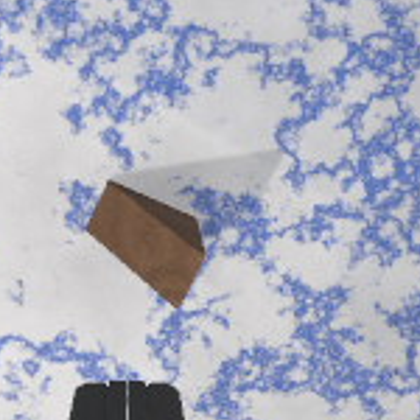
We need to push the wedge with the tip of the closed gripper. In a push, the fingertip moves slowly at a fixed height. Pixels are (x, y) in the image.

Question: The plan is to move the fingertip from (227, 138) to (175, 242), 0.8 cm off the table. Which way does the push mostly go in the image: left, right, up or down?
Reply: down

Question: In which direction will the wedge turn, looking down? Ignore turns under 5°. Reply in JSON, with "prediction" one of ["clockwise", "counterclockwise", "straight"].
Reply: {"prediction": "clockwise"}
